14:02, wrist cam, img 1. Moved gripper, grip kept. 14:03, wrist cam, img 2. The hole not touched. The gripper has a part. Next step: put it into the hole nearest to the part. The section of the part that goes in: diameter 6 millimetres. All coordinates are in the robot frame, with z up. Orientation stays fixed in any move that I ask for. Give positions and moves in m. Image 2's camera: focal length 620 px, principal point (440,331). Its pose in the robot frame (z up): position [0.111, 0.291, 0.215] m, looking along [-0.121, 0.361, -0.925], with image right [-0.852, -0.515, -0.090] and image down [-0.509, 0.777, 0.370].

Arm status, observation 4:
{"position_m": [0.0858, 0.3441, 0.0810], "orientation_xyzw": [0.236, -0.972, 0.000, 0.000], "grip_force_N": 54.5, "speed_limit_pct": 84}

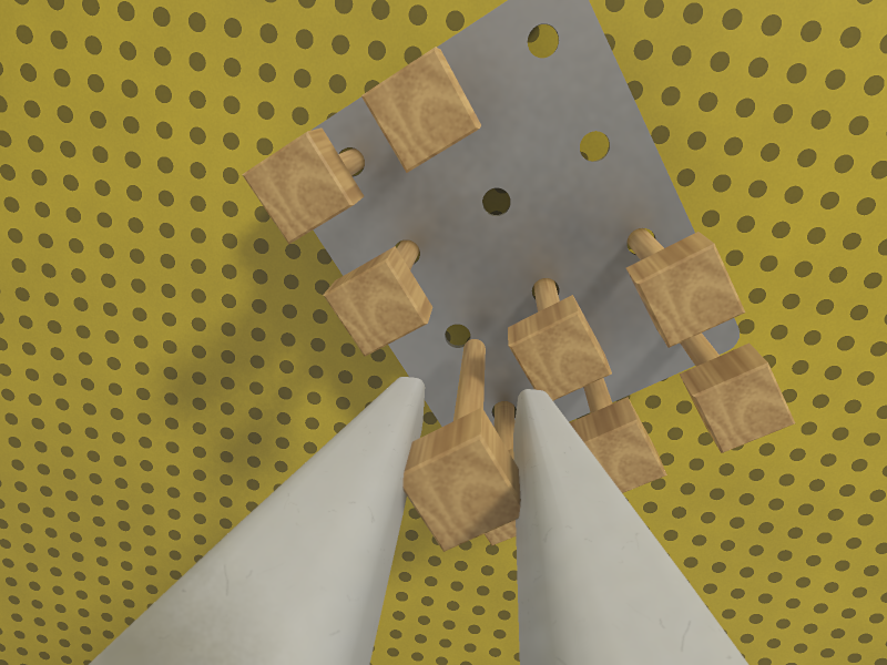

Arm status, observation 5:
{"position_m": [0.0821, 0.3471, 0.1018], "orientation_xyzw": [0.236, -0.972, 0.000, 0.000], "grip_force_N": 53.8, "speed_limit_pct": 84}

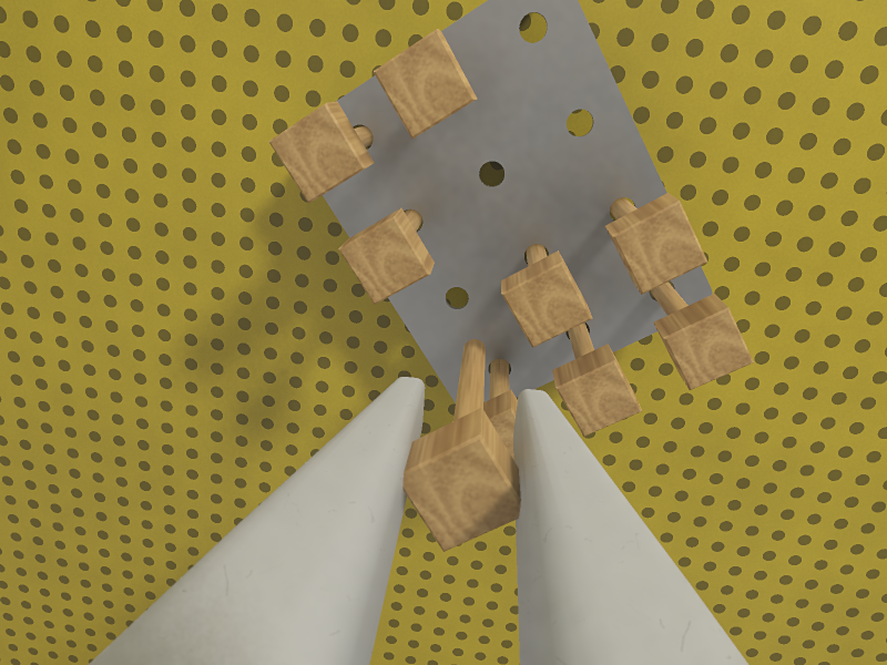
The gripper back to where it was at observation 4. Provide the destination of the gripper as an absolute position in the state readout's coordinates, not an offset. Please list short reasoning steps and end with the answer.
Now at [0.0821, 0.3471, 0.1018]
Move by [0.0037, -0.0030, -0.0208]
x: 0.0821 + 0.0037 = 0.0858
y: 0.3471 - 0.0030 = 0.3441
z: 0.1018 - 0.0208 = 0.0810
=> [0.0858, 0.3441, 0.0810]

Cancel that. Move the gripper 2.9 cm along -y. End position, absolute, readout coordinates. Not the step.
[0.0821, 0.3181, 0.1018]
